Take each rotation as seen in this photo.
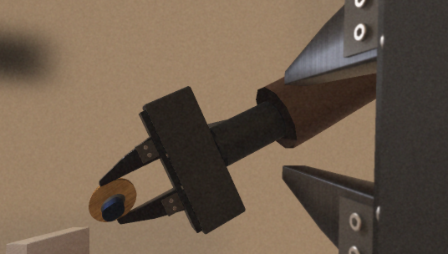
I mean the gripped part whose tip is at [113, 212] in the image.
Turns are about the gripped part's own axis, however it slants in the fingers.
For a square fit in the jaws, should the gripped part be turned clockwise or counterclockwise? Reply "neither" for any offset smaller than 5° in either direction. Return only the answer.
Clockwise
